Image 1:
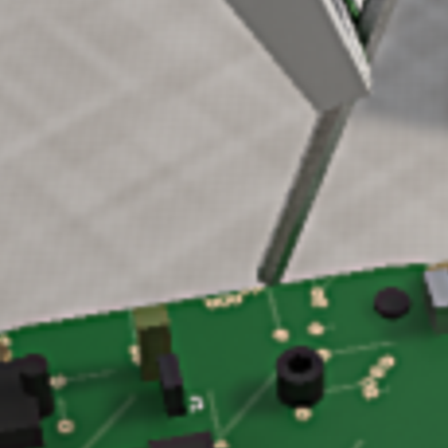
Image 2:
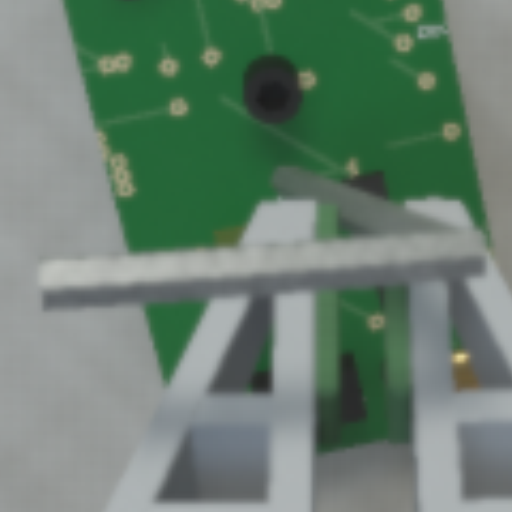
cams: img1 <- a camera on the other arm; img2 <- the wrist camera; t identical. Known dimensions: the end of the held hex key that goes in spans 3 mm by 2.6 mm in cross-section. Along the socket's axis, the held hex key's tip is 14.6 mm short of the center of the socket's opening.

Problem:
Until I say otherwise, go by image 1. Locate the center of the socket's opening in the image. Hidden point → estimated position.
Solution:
(299, 364)
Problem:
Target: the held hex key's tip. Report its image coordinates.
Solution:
(268, 277)
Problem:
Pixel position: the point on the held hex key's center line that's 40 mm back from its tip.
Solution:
(372, 18)
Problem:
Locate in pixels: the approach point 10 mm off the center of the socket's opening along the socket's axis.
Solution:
(297, 302)
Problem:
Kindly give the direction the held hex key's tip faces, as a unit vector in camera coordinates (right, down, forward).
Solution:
[-0.29, 0.58, 0.76]
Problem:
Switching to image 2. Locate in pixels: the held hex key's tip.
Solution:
(286, 180)
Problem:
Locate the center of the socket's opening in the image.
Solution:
(273, 96)
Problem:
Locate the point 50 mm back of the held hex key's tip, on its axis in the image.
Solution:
(401, 231)
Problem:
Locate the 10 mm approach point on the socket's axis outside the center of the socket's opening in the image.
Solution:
(277, 131)
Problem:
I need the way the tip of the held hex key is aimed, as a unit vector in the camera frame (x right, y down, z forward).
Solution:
[-0.21, 0.09, 0.97]
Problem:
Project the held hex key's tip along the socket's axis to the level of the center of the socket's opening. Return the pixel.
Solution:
(279, 127)
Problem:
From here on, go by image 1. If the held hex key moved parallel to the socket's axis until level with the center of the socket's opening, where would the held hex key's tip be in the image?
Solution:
(273, 368)
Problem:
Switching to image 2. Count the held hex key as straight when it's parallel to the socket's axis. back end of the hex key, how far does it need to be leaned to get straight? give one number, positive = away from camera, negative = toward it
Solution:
+16°
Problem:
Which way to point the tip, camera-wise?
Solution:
Toward the camera.
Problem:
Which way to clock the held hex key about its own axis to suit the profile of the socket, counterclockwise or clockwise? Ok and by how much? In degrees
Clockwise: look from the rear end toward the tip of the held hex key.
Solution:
Hard to tell from this view: somewhere between 2° clockwise and 31° counterclockwise. A closer look or another angle would help.
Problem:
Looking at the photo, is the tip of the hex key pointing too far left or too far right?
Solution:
It's pointing too far left.
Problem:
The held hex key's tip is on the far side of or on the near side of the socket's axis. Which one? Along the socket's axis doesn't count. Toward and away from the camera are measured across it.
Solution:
Far side
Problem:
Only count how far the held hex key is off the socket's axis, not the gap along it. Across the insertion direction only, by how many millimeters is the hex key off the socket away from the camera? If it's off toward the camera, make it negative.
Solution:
+3.1 mm
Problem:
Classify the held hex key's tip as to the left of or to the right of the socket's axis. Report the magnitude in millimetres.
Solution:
Right, 0.2 mm
